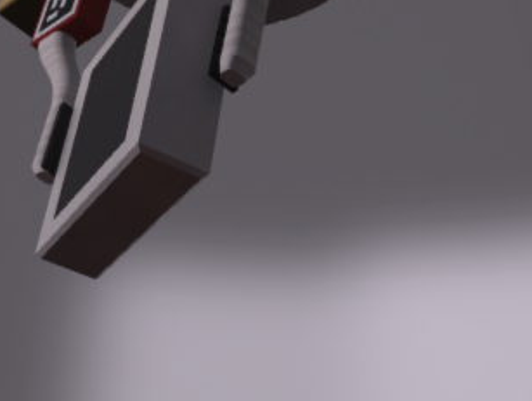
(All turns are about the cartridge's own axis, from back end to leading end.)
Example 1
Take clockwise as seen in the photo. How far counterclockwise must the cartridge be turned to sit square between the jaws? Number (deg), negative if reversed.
-15

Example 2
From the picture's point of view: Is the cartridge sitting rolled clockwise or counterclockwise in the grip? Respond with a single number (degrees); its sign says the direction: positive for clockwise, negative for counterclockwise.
-15
